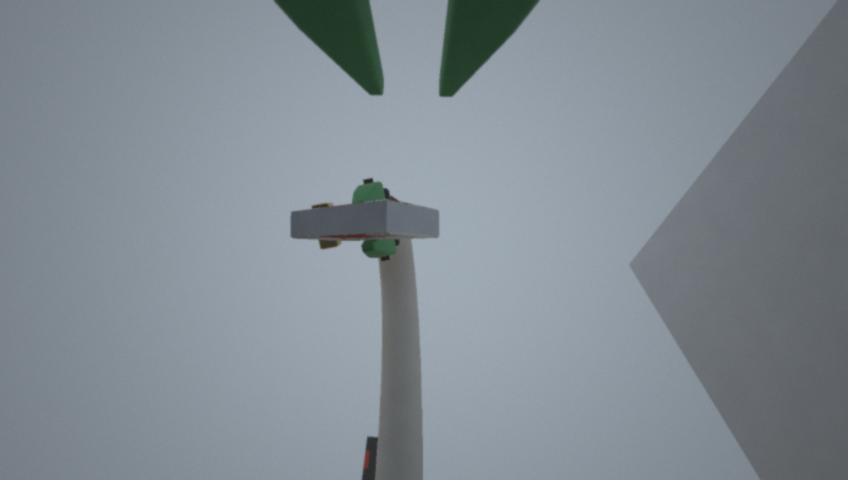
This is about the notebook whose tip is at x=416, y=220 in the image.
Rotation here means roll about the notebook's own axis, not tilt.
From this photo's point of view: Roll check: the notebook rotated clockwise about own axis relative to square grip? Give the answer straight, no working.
yes
